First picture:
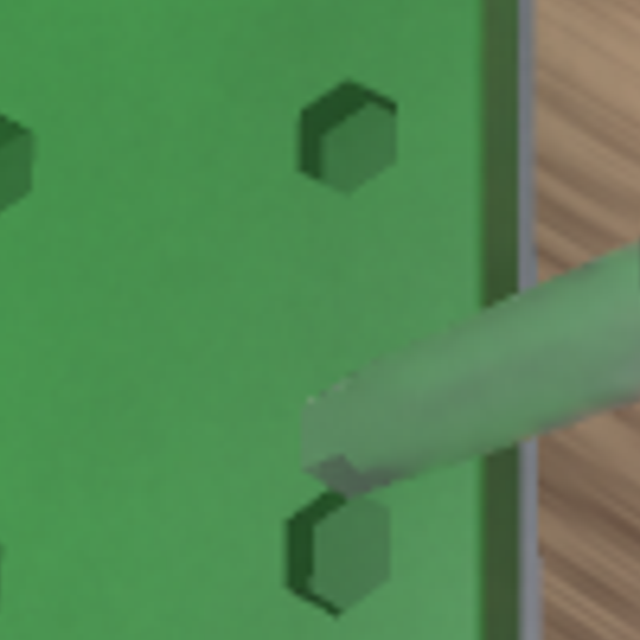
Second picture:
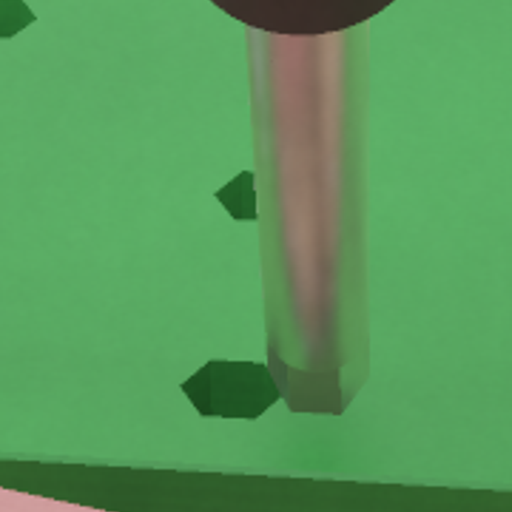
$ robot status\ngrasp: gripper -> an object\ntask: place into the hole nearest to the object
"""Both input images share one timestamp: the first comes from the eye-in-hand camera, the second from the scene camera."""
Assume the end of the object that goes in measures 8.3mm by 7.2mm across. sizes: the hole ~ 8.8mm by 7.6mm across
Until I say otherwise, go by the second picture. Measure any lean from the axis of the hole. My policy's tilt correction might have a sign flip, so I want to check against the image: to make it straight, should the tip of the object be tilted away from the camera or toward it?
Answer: The tip should be tilted toward the camera.

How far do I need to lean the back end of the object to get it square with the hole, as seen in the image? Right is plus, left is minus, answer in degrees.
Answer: 2°

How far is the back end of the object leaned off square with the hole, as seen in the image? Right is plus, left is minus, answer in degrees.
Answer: -2°

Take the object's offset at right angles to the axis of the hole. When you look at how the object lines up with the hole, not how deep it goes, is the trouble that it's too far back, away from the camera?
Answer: No

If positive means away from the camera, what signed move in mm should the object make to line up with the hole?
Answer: +1.6 mm

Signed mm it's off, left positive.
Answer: -7.0 mm

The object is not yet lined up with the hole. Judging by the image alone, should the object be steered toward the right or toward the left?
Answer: Toward the left
